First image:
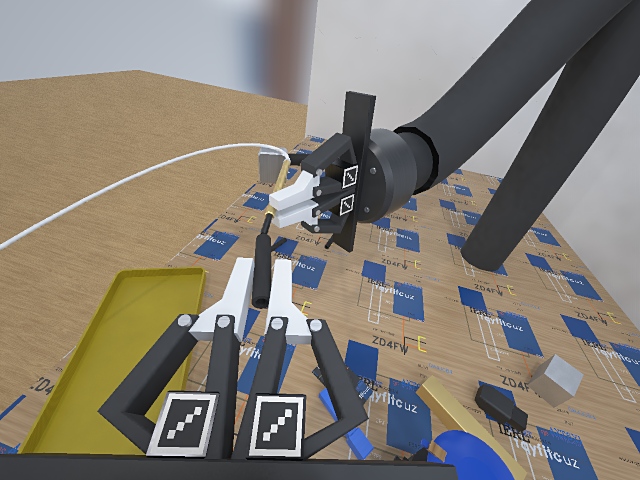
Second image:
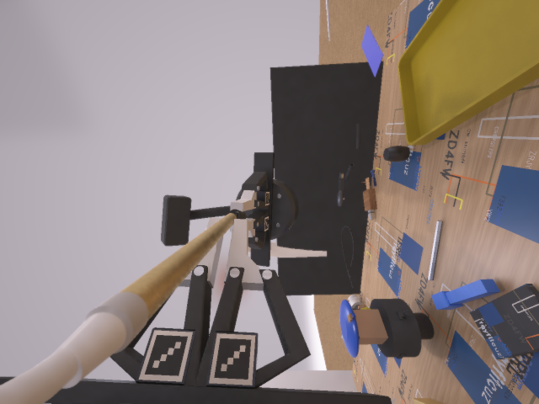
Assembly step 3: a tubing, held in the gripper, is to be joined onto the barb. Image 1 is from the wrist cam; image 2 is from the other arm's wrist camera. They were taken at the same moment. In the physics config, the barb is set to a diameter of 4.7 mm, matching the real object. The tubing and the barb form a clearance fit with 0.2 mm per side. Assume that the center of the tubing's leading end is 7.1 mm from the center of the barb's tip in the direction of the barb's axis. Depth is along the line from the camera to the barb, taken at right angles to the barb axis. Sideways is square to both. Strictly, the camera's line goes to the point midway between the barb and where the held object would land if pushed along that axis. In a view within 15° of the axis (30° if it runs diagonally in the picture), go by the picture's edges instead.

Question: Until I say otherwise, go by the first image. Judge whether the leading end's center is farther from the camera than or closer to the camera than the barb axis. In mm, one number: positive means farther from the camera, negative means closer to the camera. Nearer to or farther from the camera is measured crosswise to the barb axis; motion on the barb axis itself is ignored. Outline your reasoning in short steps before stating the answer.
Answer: Leading end at (263, 239), barb at (263, 235)
Gap along the axis ≈ 7.1 mm
Pushed straight on, it lands at (265, 232)
Its miss has a component of 3.5 px closer to the camera
Scale that way ≈ 1.36 px/mm
Offset = 3.5 / 1.36 = 2.6 mm
Answer: -2.6
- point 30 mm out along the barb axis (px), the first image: (252, 269)
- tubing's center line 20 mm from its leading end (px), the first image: (262, 262)
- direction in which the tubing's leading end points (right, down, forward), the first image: [-0.15, -0.60, 0.79]
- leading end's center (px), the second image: (234, 214)
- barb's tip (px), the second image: (236, 213)
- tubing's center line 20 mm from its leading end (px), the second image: (238, 215)
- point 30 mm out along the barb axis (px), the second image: (241, 209)
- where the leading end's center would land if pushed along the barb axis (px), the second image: (233, 215)
